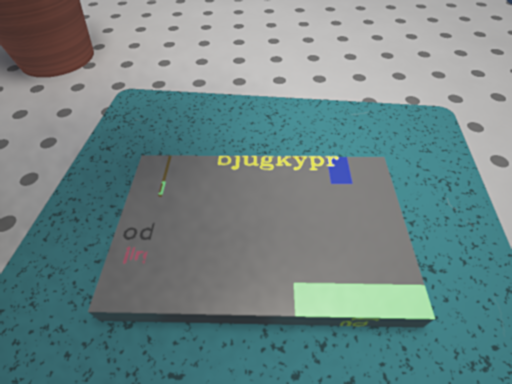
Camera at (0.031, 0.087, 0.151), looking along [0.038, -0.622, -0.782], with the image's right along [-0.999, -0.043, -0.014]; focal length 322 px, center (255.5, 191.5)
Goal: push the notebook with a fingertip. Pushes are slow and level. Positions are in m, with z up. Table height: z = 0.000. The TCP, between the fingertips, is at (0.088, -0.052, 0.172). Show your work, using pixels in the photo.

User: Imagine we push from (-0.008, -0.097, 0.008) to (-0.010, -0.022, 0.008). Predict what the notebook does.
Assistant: Center of mass: (260, 228)
Path: (325, 115) to (340, 200)
Looking along the push, its line passes 0.044 m left of the center of mass.
Pushing on the left turns it clockwise.
Answer: It slides, and turns clockwise by about 20° (seen from above).
